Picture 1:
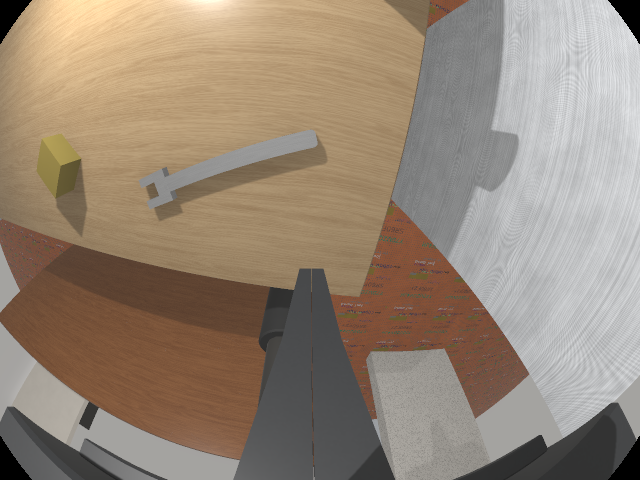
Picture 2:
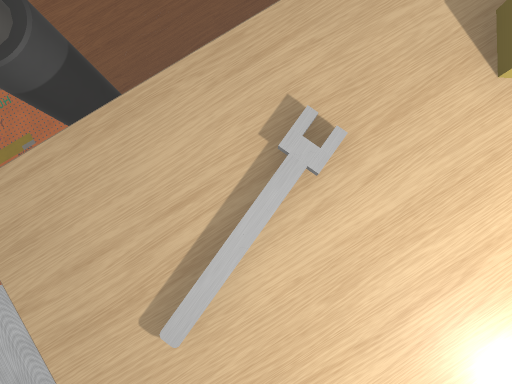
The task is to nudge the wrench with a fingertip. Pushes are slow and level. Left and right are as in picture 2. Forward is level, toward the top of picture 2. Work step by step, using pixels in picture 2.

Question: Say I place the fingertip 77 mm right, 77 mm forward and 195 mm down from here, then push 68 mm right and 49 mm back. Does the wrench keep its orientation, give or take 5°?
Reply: Center of mass: [257, 217]
Path: [224, 209] to [299, 263]
Looking along the push, its line passes 11 mm right of the center of mass.
Pushing on the right turns it counterclockwise.
Answer: No.
